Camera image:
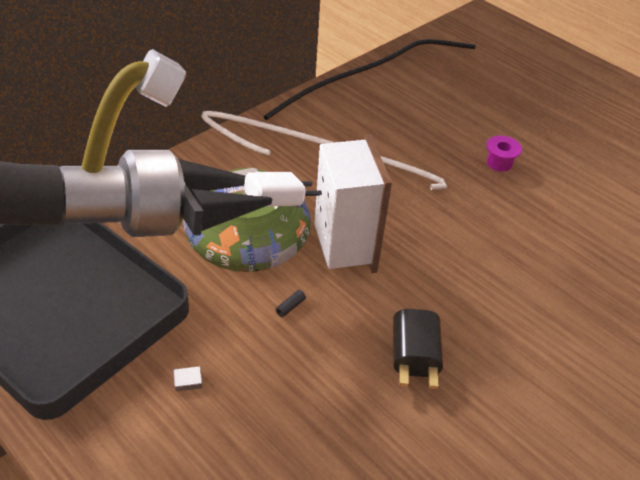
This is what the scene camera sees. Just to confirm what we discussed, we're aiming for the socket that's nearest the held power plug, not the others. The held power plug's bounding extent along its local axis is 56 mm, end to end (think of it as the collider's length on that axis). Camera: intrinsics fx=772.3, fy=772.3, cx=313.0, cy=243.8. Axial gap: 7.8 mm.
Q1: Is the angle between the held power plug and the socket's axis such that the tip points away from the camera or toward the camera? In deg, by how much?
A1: away, 14 degrees
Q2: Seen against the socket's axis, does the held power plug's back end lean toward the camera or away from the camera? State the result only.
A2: toward
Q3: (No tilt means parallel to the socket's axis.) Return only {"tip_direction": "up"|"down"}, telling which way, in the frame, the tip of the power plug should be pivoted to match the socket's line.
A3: {"tip_direction": "up"}
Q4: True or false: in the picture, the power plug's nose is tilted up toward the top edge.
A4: False
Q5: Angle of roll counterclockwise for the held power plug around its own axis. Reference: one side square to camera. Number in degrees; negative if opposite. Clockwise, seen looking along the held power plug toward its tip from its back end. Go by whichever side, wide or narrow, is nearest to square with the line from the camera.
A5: -24
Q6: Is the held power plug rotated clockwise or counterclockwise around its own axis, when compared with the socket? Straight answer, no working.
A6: counterclockwise
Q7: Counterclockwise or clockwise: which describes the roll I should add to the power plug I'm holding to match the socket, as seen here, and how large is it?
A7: Clockwise, 17°.
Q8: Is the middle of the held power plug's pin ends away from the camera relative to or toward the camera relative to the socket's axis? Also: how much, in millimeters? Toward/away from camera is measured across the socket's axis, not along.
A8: Can't tell exactly from this view: probably between 4.0 mm toward and 13.0 mm away. I'd look again from closer, or from another side.
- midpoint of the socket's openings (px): [325, 187]
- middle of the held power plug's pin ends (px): [316, 188]
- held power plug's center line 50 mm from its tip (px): [258, 189]
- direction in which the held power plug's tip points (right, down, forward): [0.90, -0.05, 0.42]
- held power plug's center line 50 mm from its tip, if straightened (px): [255, 194]
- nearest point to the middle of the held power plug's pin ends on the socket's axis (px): [316, 188]
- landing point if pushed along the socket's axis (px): [325, 187]
